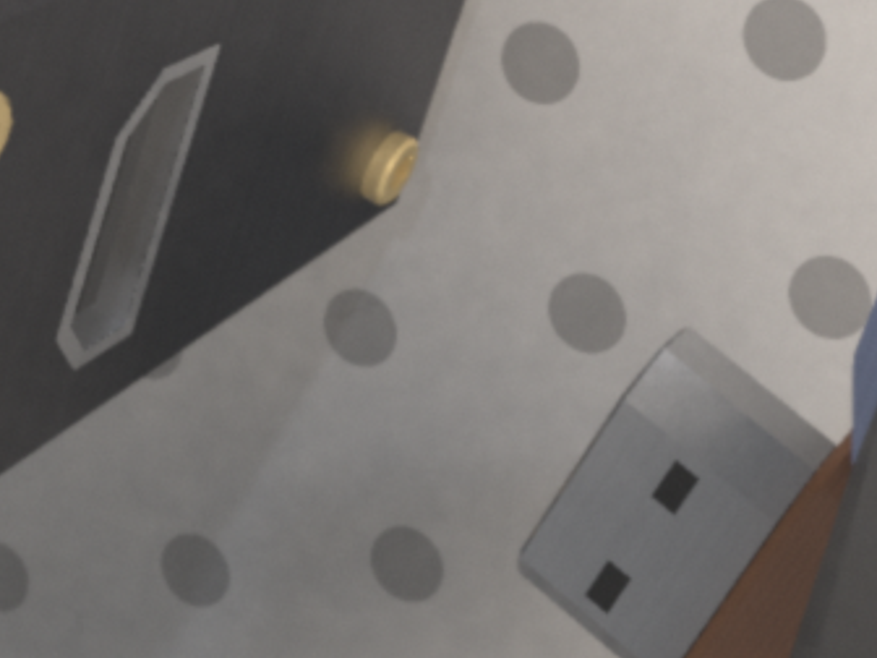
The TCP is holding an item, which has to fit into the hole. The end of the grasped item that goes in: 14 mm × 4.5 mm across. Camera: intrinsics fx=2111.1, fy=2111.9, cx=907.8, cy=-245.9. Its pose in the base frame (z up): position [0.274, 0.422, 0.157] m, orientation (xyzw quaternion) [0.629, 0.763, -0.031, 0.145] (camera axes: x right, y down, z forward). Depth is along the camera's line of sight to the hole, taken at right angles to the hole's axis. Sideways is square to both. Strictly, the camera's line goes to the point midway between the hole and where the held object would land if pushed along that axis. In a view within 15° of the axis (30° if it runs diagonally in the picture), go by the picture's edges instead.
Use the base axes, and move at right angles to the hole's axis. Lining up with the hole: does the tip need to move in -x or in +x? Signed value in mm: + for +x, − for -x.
-1
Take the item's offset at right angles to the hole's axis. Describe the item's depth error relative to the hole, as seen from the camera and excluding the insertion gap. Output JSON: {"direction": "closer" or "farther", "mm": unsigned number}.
{"direction": "farther", "mm": 1}
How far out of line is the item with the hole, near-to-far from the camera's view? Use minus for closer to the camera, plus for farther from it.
+1 mm
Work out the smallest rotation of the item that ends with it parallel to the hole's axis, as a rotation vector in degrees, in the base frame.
[-3, 1, 12]
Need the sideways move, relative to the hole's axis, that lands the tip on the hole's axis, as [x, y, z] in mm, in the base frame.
[-0.9, 0.2, 1.2]
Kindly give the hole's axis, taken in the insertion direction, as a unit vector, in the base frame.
[-0.19, -0.98, 0.00]
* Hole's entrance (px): x=131, y=214
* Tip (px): x=590, y=454
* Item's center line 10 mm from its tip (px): x=761, y=597
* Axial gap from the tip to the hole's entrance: 25 mm
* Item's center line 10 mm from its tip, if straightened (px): x=785, y=555
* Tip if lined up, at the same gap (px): x=586, y=449
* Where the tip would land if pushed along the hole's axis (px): x=141, y=222
